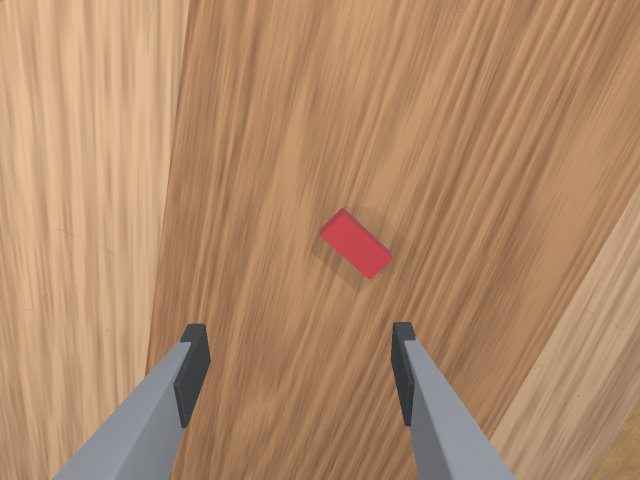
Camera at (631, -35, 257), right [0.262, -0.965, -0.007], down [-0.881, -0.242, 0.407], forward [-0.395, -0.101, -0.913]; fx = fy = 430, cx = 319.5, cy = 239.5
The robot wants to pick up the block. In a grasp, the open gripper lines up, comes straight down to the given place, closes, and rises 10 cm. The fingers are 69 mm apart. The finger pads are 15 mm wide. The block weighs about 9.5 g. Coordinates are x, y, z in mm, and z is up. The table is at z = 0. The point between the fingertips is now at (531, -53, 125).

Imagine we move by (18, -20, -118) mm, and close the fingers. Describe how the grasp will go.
It slips out as the fingers close.
